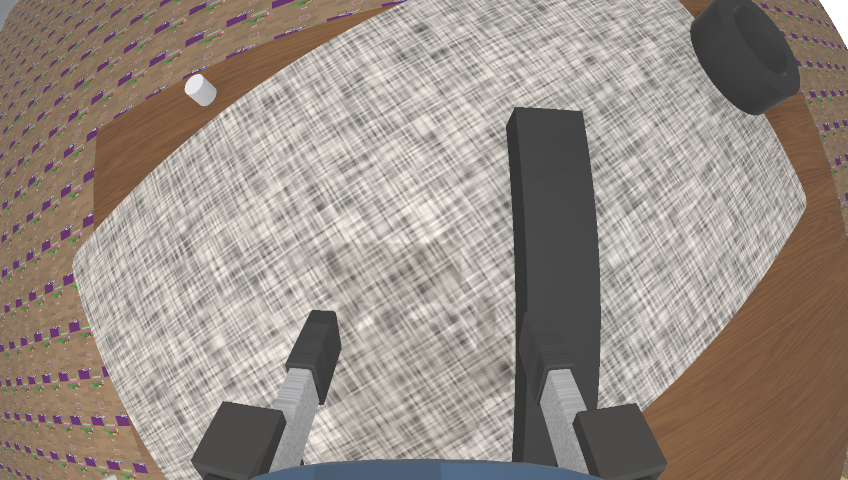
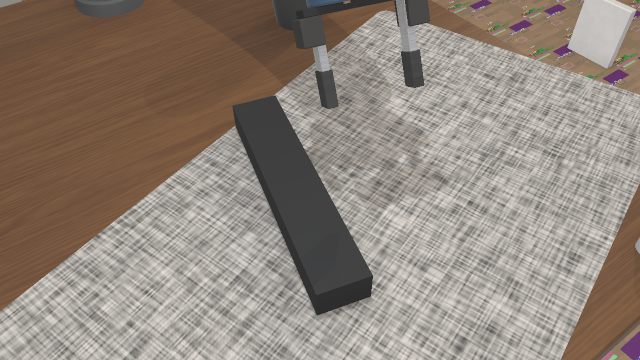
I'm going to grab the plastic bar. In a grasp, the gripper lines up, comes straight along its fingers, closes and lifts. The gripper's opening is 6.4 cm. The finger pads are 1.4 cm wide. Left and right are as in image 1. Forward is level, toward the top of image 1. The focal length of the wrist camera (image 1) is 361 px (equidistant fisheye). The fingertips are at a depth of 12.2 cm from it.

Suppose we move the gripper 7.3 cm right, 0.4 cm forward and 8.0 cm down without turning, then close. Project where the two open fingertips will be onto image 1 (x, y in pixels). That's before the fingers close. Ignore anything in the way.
(501, 305) and (601, 301)

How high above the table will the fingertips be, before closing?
0.9 cm

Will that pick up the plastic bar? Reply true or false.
true

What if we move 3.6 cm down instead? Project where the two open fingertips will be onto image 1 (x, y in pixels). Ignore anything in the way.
(358, 320) and (501, 321)

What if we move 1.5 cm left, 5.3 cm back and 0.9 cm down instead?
(314, 450) and (473, 457)

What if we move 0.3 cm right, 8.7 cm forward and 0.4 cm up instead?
(353, 96) and (520, 96)

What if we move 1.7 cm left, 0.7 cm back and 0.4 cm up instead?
(290, 347) and (473, 353)

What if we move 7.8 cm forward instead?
(346, 121) and (512, 121)

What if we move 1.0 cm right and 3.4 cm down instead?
(379, 321) and (523, 320)

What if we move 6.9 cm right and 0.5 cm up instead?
(538, 331) and (683, 318)

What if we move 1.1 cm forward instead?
(339, 299) and (521, 299)
